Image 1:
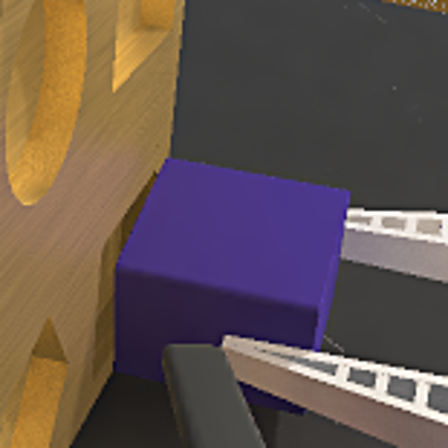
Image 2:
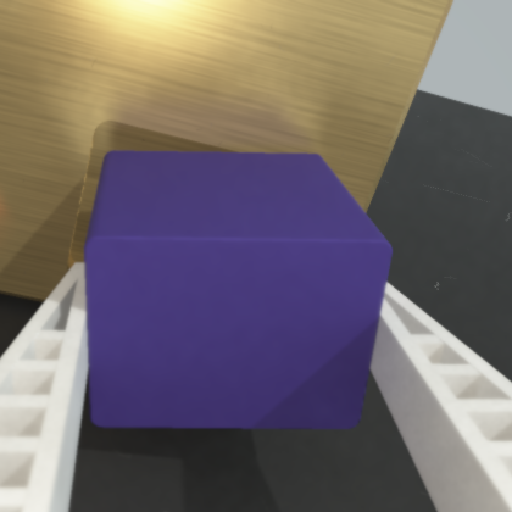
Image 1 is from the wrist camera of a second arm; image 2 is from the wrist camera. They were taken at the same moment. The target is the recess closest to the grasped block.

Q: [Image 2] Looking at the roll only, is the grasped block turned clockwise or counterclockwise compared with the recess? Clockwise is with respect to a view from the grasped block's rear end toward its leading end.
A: counterclockwise
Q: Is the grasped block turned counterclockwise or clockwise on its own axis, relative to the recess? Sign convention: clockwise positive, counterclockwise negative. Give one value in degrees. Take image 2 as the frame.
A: -13
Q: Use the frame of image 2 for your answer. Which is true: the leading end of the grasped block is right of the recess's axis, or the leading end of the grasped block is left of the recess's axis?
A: right
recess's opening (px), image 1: (125, 272)
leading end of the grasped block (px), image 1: (140, 262)
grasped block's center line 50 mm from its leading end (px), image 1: (325, 300)
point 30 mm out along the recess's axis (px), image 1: (235, 295)
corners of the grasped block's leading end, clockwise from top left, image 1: (167, 154), (163, 258), (112, 374), (113, 266)
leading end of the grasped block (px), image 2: (209, 230)
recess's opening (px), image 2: (187, 226)
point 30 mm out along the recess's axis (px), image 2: (194, 281)
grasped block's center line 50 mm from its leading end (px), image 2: (231, 339)
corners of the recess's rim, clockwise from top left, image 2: (97, 117), (319, 171), (264, 320), (64, 277)
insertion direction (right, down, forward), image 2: [-0.01, -0.46, 0.89]
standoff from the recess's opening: 2.6 mm
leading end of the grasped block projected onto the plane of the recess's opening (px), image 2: (208, 226)
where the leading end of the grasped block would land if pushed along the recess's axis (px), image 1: (131, 260)
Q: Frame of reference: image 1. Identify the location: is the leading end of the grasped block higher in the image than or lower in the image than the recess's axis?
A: higher
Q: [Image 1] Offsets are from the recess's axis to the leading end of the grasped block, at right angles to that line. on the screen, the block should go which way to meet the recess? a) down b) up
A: a
